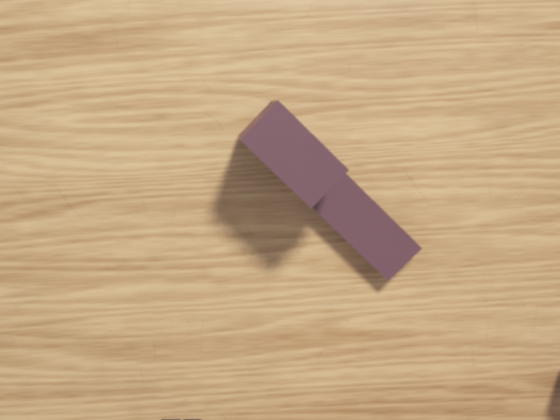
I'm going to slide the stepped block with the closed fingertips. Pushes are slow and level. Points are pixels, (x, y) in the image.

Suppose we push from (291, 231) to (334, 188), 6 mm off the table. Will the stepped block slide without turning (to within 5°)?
No.
